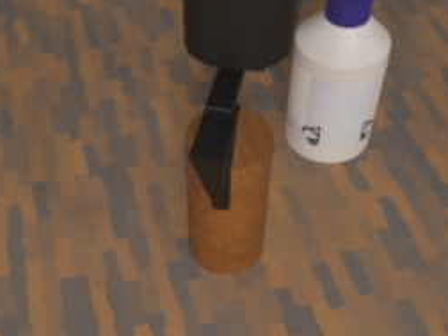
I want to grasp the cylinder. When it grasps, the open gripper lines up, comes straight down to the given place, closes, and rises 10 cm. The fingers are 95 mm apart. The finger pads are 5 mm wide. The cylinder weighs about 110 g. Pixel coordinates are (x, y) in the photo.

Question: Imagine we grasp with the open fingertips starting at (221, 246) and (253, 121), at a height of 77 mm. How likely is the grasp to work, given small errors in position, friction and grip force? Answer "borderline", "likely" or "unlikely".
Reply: borderline
